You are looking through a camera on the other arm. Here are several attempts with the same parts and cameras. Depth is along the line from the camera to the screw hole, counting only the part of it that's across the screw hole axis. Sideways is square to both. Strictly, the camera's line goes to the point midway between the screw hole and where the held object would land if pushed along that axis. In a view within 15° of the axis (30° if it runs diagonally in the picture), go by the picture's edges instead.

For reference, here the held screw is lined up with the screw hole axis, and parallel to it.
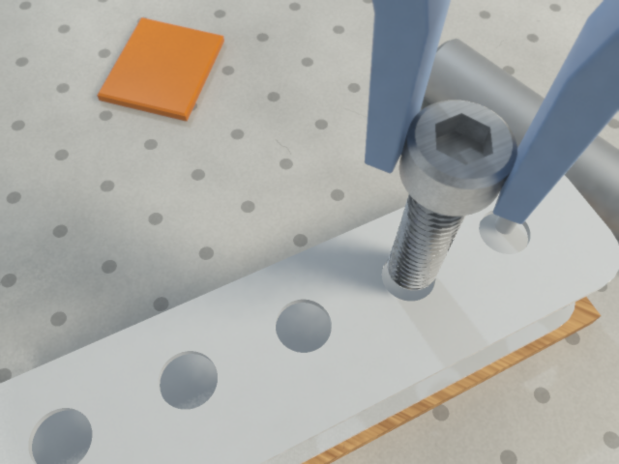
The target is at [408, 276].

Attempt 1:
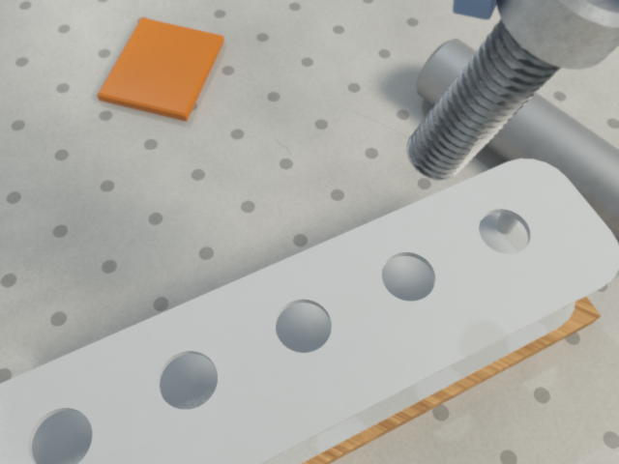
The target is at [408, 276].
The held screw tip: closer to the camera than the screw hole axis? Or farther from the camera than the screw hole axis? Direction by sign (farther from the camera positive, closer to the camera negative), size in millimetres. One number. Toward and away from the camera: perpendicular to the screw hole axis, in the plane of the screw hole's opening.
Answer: 7
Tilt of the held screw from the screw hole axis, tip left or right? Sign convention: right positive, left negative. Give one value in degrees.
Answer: -14
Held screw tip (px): [432, 155]

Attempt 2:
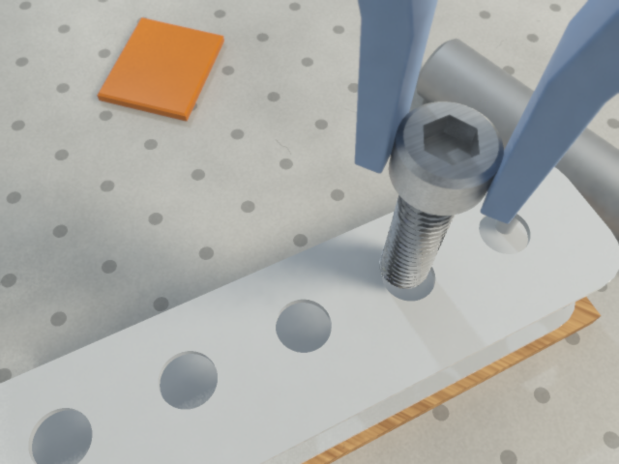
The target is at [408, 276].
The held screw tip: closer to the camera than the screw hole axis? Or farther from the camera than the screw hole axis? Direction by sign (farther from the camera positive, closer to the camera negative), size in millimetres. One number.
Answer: 0
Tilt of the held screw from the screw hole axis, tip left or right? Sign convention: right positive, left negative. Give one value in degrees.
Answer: 0
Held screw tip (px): [403, 267]

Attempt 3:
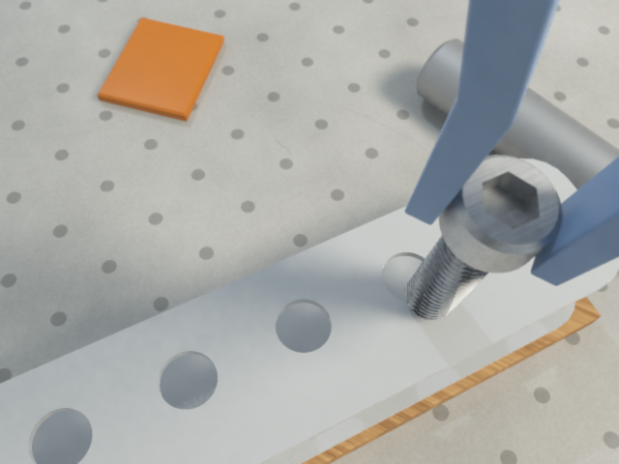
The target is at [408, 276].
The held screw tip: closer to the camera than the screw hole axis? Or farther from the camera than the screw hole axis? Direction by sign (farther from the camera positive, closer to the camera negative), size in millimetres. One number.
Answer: -3
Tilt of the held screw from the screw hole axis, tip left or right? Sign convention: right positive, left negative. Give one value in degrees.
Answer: -5
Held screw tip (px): [428, 297]

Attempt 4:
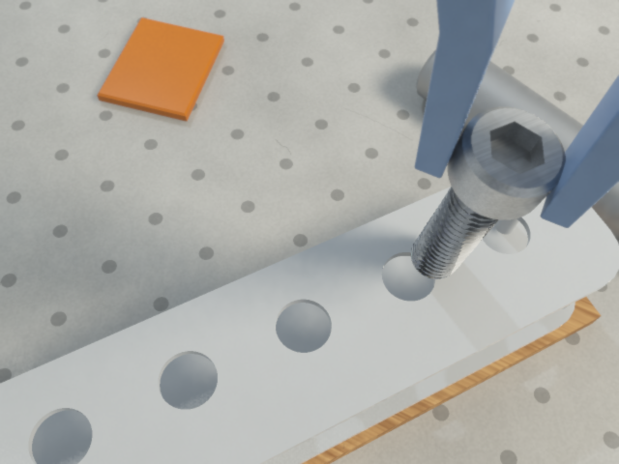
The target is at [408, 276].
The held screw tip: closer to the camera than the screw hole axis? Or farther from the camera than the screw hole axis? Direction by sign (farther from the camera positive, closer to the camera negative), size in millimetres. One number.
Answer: 6
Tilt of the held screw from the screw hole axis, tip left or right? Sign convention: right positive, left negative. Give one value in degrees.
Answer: -6
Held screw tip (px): [433, 257]

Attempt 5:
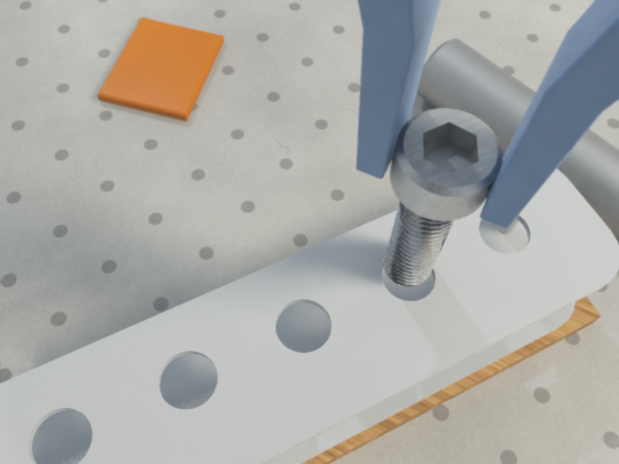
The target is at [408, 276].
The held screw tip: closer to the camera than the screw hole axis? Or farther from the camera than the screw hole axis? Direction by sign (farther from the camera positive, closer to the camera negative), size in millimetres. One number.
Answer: 2
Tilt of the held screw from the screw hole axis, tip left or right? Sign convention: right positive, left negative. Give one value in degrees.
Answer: 0
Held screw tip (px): [407, 265]

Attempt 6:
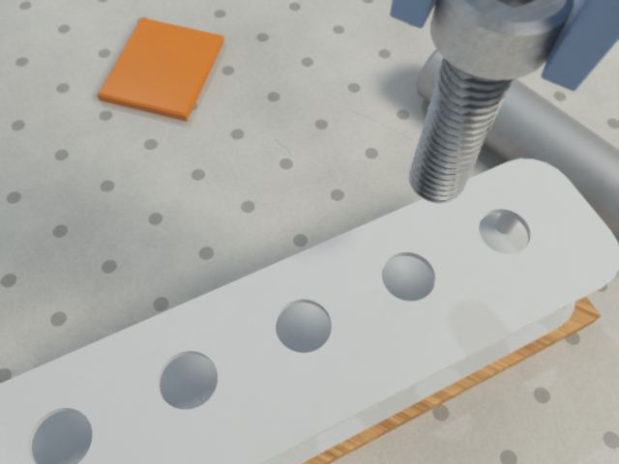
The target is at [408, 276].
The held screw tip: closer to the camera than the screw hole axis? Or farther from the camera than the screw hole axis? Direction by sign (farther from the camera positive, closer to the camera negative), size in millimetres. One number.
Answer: 7
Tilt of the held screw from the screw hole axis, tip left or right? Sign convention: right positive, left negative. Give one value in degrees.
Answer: 0
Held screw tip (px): [436, 180]

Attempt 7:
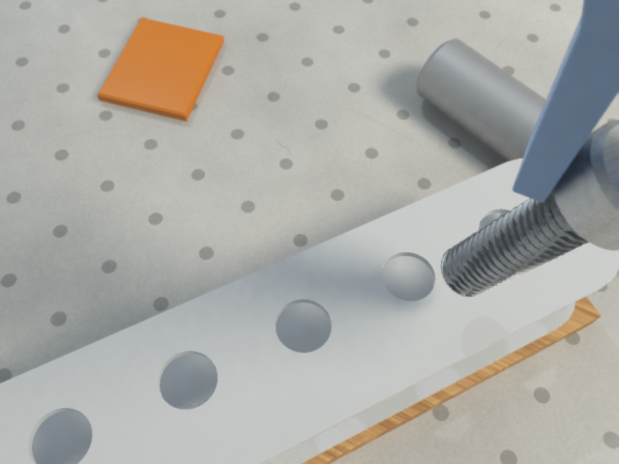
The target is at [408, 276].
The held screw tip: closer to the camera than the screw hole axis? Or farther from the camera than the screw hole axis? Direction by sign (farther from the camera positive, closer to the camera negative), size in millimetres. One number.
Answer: 0
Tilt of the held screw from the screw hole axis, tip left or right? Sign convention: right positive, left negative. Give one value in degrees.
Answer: -19
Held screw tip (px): [463, 272]
